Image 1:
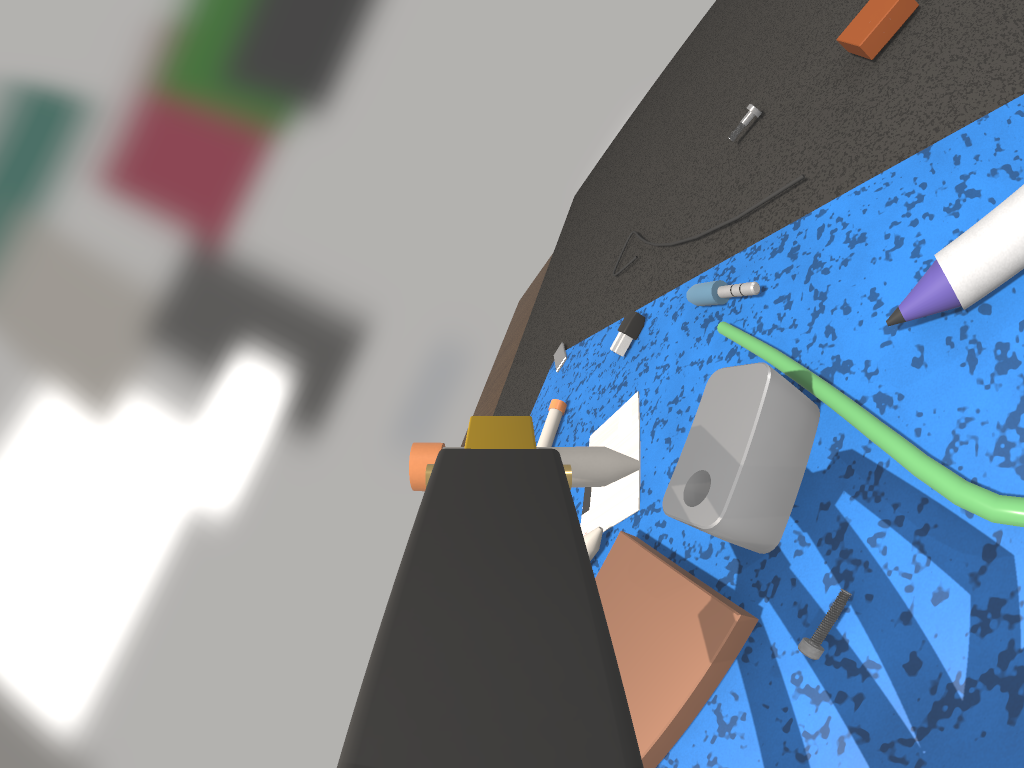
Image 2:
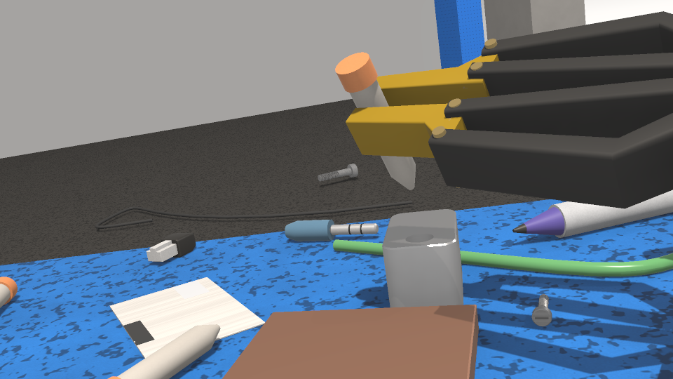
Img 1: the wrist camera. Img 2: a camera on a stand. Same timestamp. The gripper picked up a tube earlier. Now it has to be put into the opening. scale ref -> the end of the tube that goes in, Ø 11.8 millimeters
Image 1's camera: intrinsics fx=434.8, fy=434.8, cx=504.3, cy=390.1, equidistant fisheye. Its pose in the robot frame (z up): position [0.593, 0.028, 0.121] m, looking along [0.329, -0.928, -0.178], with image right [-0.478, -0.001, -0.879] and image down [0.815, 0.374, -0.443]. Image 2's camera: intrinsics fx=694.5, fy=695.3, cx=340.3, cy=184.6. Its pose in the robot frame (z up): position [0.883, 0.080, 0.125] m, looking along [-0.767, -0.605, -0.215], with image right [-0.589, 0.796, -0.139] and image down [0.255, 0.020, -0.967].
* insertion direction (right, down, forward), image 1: [0.88, 0.44, 0.18]
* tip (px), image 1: (638, 465)
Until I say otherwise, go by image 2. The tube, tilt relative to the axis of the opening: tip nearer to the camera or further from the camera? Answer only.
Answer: further
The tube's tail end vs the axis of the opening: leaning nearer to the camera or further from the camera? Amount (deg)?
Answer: nearer, 25 deg
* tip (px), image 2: (411, 187)
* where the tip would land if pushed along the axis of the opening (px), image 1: (693, 492)
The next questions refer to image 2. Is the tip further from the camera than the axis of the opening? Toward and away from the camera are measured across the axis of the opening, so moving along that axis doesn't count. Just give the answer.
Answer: no
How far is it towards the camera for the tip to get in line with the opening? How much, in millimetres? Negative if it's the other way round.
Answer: -1.5
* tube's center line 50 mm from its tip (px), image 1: (467, 467)
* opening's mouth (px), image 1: (696, 488)
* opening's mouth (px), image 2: (419, 238)
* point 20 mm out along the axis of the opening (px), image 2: (414, 194)
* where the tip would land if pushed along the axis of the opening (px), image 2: (417, 239)
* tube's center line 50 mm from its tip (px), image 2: (367, 95)
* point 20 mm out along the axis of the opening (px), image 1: (650, 465)
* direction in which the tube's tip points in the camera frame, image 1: [1.00, 0.00, 0.00]
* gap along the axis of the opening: 23.6 mm
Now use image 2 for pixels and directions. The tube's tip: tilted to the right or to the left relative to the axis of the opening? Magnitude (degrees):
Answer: right, 15 deg
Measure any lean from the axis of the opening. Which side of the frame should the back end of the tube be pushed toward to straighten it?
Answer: Right
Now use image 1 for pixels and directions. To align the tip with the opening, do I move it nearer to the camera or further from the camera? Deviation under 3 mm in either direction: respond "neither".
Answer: neither
